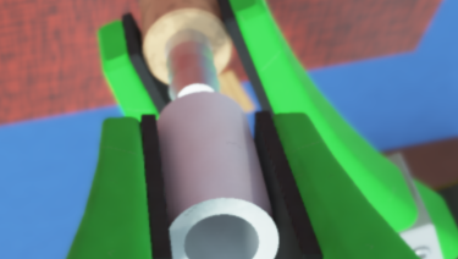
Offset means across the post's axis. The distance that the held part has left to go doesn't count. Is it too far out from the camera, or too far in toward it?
Too far in toward the camera, 6 mm.
